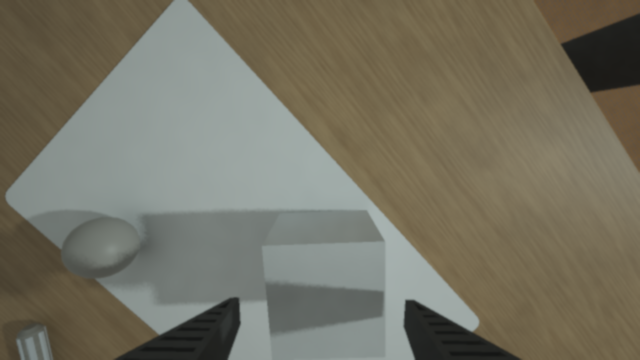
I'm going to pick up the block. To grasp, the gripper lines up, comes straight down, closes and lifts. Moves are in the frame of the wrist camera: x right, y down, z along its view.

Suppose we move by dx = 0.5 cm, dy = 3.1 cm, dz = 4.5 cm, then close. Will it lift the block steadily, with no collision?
Yes.

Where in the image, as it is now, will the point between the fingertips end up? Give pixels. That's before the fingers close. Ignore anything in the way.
[329, 322]

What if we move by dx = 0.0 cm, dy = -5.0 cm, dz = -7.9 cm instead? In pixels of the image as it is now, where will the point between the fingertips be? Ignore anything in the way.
[324, 269]
